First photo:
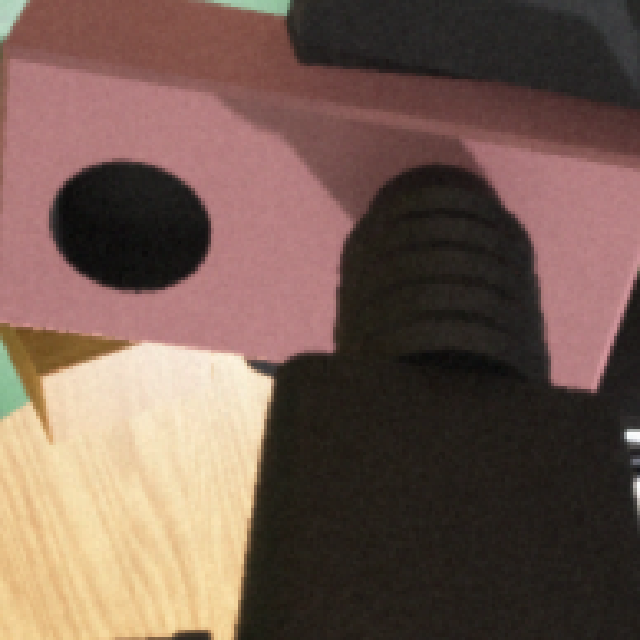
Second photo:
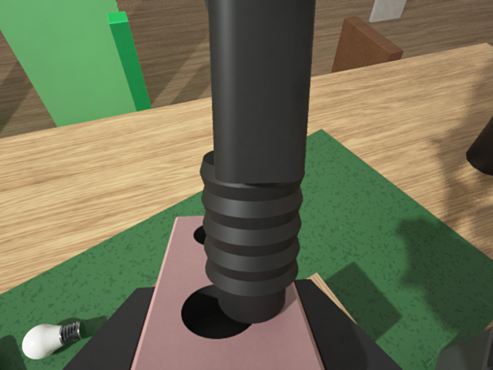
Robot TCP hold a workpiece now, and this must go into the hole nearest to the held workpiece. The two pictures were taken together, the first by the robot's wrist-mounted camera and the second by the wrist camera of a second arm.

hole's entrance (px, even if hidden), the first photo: x=440, y=276
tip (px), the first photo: x=436, y=221
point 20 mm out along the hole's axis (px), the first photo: x=445, y=415
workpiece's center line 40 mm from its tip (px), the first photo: x=446, y=540
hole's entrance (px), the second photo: x=219, y=308
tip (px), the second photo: x=251, y=299
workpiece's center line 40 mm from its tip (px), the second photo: x=252, y=87
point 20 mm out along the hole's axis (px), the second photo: x=216, y=213
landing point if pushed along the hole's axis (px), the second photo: x=251, y=300
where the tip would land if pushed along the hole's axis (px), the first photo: x=436, y=220
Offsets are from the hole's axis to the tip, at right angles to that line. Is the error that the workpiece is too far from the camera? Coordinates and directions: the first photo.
No
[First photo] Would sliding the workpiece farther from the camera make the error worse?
No
